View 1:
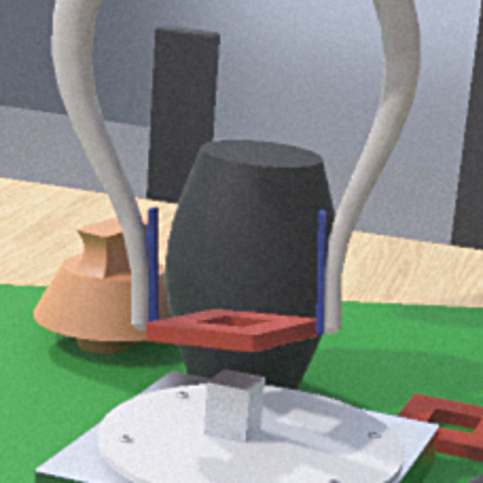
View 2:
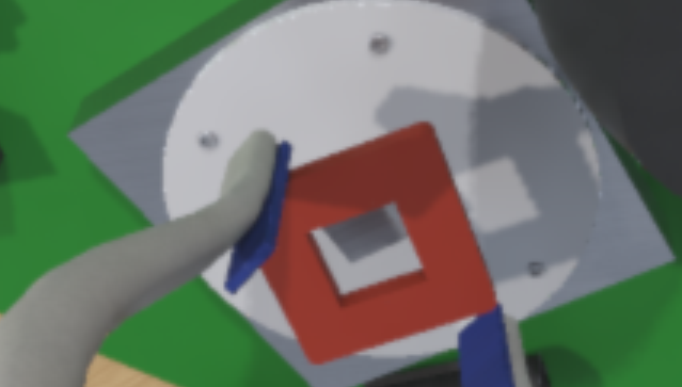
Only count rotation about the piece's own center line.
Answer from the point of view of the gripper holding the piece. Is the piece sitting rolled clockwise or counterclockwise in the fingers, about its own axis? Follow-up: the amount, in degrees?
Clockwise, 28 deg

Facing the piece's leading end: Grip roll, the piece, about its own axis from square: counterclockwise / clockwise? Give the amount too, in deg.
Counterclockwise, 28 deg

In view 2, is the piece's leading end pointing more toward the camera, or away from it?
Away

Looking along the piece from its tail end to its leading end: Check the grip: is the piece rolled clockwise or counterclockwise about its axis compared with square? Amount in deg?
Clockwise, 28 deg
